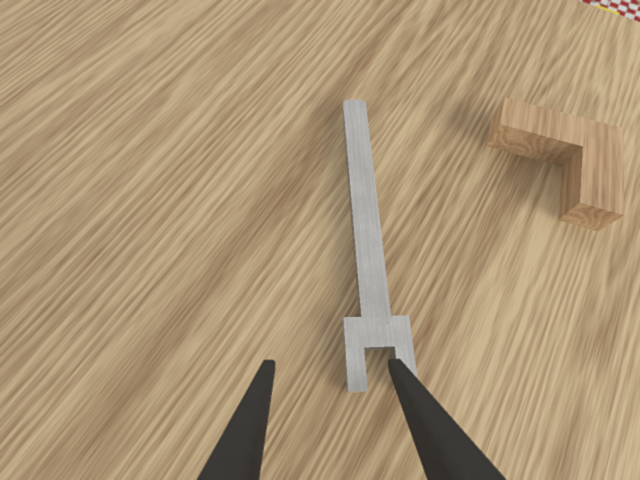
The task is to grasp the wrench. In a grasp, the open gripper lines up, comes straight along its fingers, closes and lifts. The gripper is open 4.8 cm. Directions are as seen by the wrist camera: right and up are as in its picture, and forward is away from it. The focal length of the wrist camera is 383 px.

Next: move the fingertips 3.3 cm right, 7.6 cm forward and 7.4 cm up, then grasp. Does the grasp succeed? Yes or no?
No

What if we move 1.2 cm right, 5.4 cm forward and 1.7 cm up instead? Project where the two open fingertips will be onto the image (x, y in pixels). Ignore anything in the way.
(307, 302) and (391, 302)

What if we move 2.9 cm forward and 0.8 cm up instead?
(282, 330) and (377, 329)
